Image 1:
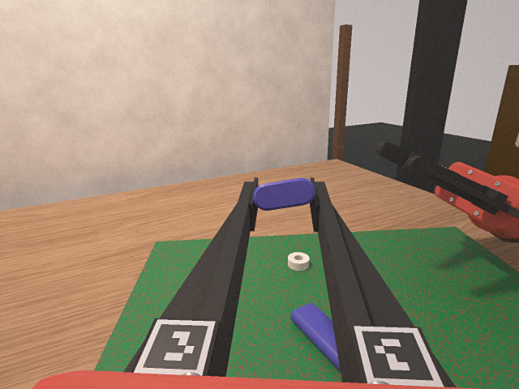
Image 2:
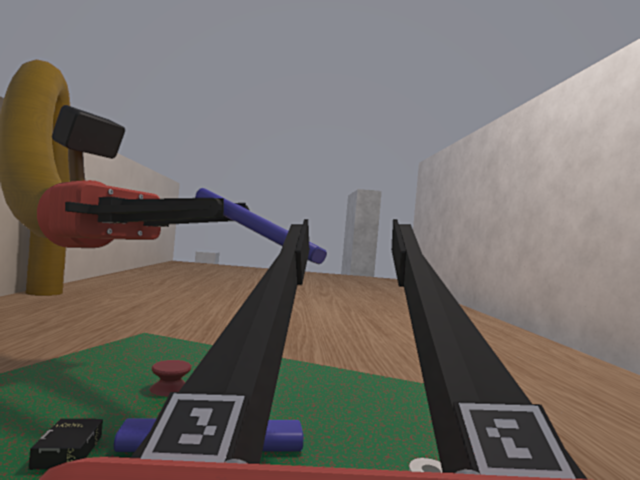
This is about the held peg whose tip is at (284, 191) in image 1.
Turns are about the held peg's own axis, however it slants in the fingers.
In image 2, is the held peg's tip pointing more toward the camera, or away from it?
Toward

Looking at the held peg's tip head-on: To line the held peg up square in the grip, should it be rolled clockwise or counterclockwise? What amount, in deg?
Counterclockwise, 9 degrees
